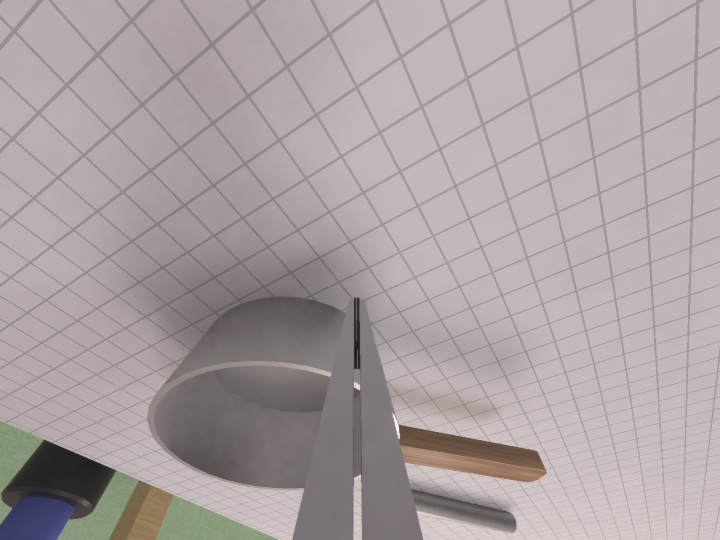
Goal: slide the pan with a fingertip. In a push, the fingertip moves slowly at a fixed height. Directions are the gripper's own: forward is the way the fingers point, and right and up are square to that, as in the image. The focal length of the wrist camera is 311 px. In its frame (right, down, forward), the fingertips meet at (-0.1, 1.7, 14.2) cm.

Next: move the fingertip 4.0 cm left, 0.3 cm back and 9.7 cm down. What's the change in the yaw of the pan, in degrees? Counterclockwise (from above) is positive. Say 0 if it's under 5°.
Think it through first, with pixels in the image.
The push goes from (356, 307) to (294, 423).
In the image, it goes mostly down.
The center of mass is at (299, 389). Projected to the push's height, it's at (292, 430).
The push's line passes through the center of mass.
Pushing down, through the center of mass, slides it with almost no turn.
Answer: 0

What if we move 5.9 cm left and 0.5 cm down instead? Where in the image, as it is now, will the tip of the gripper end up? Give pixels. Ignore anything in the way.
(230, 315)

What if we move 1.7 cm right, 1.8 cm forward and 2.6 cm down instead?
(386, 320)

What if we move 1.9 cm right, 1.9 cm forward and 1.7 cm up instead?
(396, 252)

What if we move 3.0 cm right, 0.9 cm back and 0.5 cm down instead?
(424, 330)

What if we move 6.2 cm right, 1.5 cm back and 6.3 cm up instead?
(564, 187)

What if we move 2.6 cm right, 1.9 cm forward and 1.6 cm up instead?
(411, 255)

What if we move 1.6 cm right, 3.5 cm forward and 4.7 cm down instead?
(381, 324)
